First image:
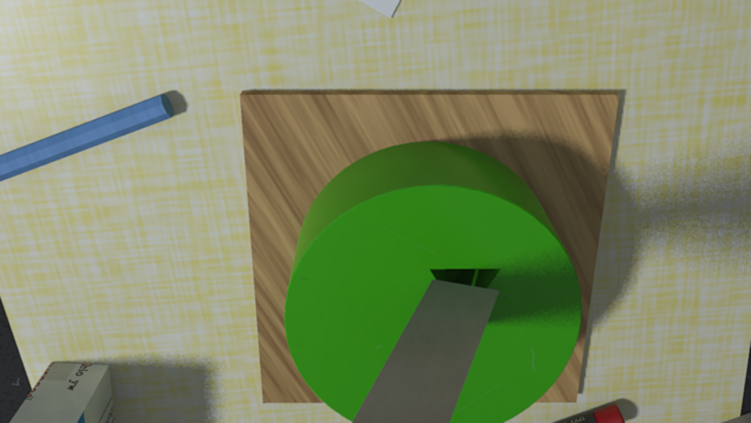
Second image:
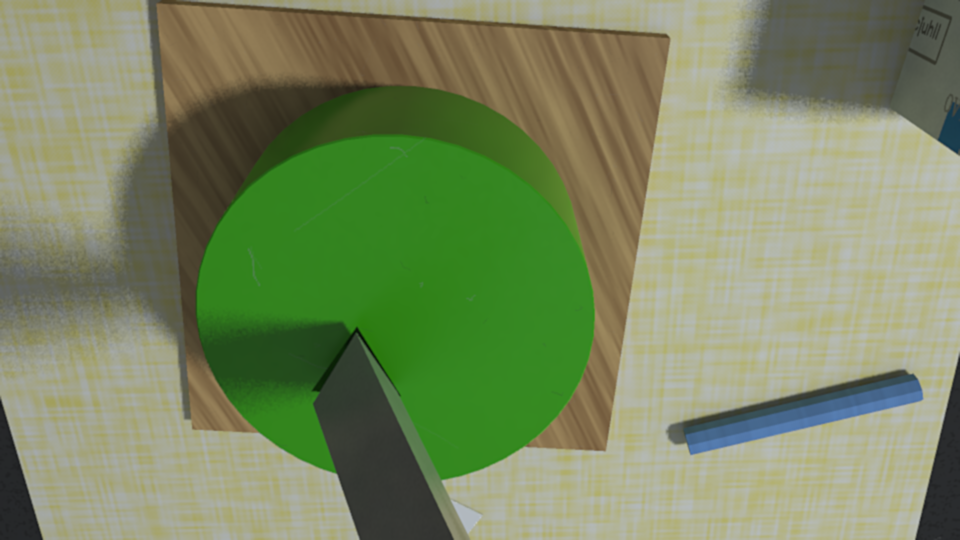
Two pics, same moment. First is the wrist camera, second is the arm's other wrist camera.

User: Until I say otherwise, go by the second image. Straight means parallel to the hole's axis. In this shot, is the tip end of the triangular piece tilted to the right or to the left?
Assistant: It's tilted to the left.

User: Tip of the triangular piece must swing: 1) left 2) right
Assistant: 2

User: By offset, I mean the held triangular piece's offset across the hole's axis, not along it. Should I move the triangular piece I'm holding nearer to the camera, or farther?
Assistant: I should move it farther.
